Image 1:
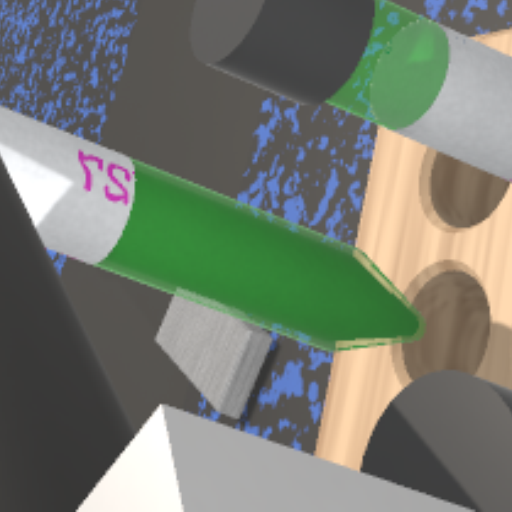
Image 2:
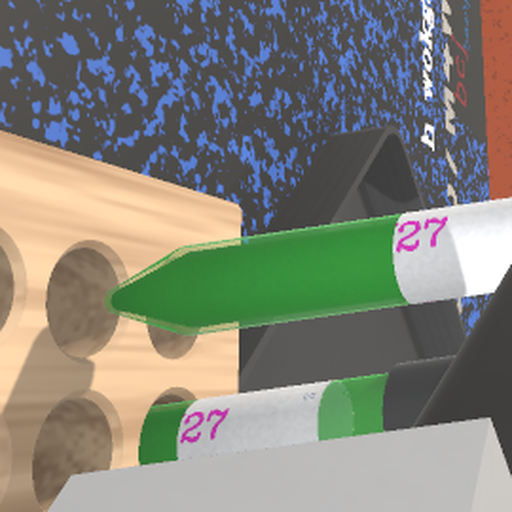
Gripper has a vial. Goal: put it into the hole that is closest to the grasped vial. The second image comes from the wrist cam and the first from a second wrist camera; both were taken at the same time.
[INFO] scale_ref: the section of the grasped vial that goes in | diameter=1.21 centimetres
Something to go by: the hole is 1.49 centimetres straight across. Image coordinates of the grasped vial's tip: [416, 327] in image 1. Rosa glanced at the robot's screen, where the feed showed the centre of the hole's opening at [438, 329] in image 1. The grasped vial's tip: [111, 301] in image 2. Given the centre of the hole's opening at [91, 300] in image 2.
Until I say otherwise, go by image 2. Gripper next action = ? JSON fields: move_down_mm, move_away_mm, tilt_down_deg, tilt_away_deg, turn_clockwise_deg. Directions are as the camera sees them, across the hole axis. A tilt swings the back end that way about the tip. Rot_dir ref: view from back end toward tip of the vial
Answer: {"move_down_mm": -0.5, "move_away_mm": 0.9, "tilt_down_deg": 0, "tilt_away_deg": 0, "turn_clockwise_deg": 0}
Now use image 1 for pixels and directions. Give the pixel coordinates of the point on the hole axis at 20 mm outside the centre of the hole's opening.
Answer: [297, 275]
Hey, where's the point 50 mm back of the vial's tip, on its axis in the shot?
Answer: [39, 183]
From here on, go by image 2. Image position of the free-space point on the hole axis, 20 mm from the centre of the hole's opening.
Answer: [232, 280]
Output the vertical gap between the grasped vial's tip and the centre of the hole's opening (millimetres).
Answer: 3.5 mm
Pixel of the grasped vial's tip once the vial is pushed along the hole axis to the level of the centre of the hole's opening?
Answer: [87, 304]
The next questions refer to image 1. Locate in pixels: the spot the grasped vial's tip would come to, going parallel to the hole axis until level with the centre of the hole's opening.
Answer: [440, 336]
